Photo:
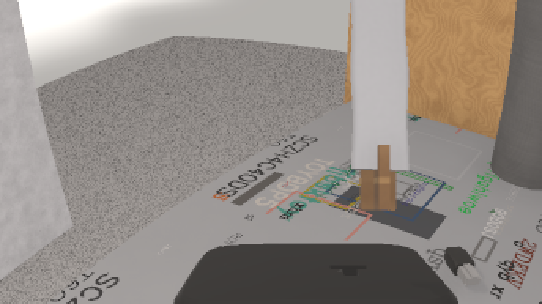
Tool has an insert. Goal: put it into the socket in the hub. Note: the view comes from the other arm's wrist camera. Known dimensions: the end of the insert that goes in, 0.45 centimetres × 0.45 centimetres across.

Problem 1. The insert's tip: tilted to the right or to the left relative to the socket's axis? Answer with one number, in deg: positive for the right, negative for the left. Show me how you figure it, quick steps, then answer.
Tip at [380, 210]
20 mm back along its center line: [379, 60]
If it were straight, that would be at [384, 55]
The difference has a component of 4.1 px to the left
At about 8.09 px/mm, that's 4.1 / 8.09 = 0.5 mm
Its tail end leans asin(0.5 / 20) = 1° that way, so its tip points to the right
=> 1
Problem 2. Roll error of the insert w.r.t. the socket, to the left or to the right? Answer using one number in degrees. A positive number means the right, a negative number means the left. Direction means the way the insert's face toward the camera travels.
3
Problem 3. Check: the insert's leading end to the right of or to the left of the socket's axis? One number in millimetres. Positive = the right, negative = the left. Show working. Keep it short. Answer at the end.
Tip at [380, 210], socket at [349, 270]
Gap along the axis ≈ 8.6 mm
Pushed straight in, it lands at [377, 273]
Its miss has a component of 27.4 px to the right
Scale that way ≈ 7.48 px/mm
Offset = 27.4 / 7.48 = 3.7 mm
=> 3.7
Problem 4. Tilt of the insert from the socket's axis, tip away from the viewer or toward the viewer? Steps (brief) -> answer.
If it were straight, the insert would be seen about 81° from end-on
It's seen about 90° from end-on
Its tail end leans 90 - 81 = 9° away from the viewer, so its tip points toward the viewer
=> Toward
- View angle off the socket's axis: 74°
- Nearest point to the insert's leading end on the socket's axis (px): [351, 207]
